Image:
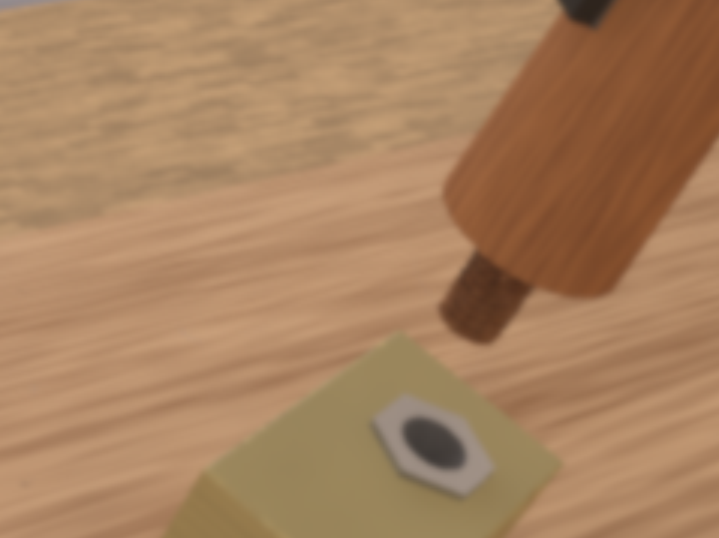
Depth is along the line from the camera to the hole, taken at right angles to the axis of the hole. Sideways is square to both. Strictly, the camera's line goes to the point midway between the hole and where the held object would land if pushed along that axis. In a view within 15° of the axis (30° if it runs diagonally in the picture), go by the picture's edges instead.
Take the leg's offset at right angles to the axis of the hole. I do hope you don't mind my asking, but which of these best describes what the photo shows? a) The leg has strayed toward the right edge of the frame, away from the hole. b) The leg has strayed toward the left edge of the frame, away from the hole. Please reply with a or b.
b

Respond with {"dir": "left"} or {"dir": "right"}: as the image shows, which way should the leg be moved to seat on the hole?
{"dir": "right"}
